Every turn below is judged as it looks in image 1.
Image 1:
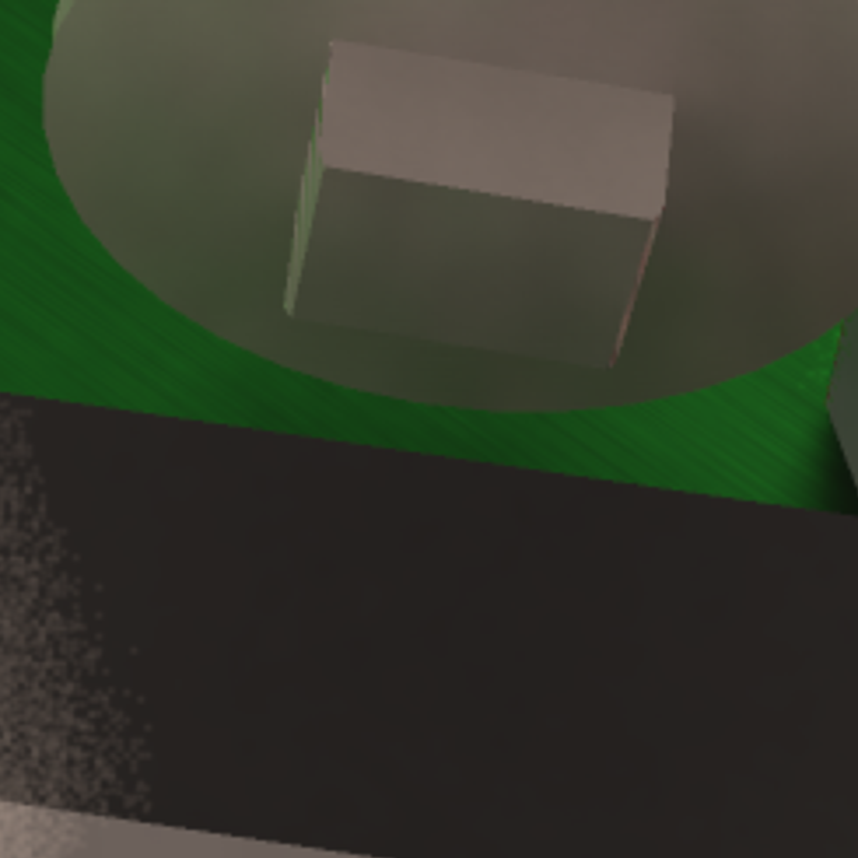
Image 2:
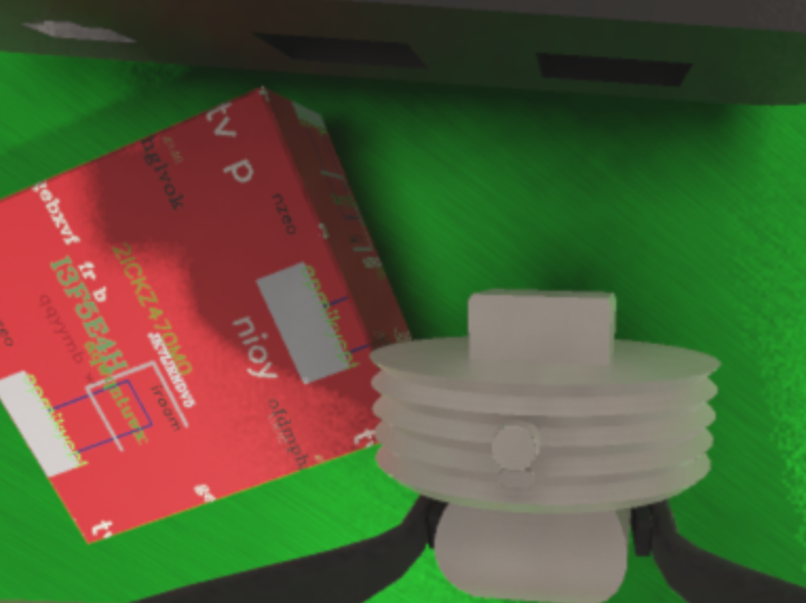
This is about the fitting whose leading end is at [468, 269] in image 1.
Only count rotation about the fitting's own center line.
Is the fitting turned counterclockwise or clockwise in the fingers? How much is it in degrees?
5° clockwise
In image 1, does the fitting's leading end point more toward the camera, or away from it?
Toward
